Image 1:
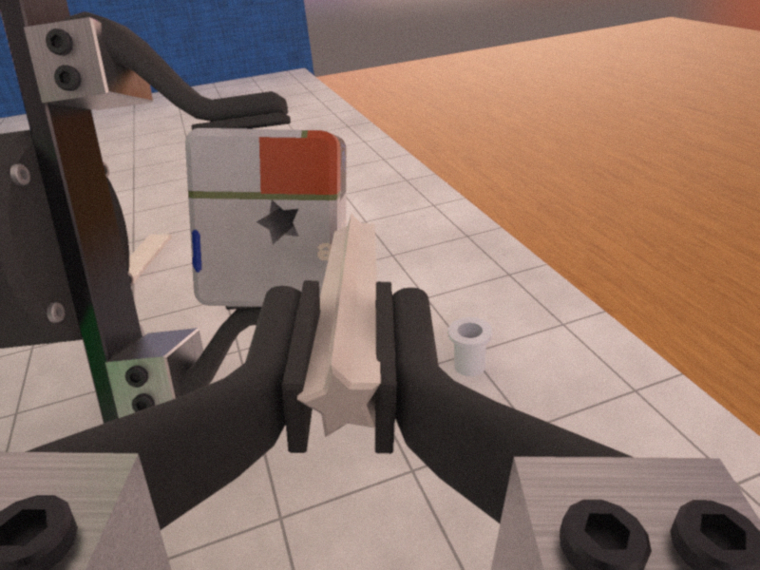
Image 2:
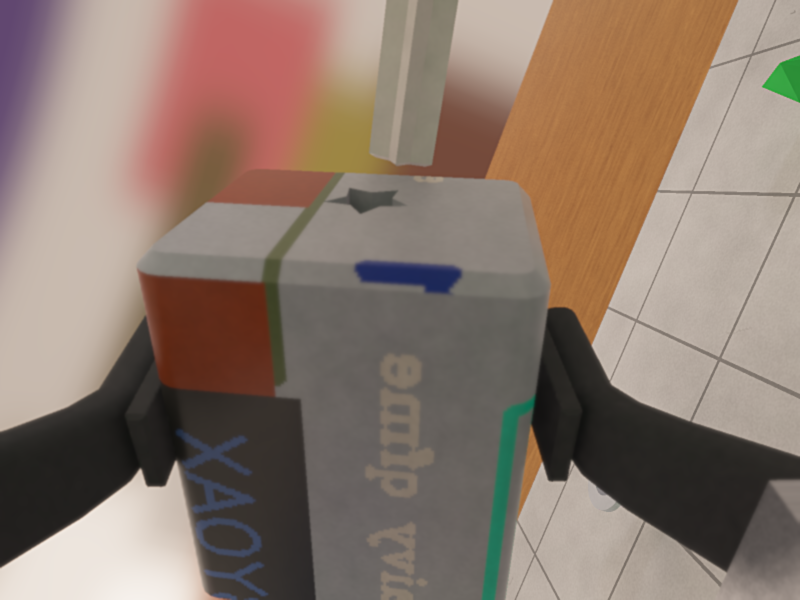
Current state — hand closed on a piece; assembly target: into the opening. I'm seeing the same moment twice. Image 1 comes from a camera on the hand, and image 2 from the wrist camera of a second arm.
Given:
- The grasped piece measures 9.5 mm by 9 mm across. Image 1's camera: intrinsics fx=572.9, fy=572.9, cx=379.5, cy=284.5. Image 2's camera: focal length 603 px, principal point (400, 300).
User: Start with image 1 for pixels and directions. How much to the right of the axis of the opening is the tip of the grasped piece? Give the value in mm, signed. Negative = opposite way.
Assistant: 18
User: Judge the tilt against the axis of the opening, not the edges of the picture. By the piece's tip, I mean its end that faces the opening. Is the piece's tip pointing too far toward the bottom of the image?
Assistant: No
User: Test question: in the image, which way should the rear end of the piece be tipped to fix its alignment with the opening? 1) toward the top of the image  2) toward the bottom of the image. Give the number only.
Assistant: 1
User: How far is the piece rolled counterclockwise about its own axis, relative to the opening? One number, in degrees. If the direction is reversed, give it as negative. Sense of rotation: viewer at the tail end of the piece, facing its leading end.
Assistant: -5
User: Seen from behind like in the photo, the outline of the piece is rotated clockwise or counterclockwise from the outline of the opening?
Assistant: clockwise
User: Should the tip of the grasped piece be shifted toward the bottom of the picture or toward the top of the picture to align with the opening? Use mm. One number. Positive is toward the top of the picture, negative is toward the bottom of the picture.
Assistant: 2
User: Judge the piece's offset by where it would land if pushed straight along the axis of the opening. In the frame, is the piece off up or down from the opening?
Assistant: down
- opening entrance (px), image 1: (279, 222)
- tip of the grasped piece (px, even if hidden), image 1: (356, 233)
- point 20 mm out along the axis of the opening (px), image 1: (263, 234)
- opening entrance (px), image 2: (368, 199)
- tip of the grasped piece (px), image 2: (401, 159)
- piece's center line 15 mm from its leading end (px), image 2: (416, 53)
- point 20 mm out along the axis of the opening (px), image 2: (366, 22)
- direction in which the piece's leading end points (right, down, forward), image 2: [-0.14, 0.88, 0.46]
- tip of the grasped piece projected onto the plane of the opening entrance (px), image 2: (401, 163)
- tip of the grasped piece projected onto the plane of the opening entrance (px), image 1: (356, 232)
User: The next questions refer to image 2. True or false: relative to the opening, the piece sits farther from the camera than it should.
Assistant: True
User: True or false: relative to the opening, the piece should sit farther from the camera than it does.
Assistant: False
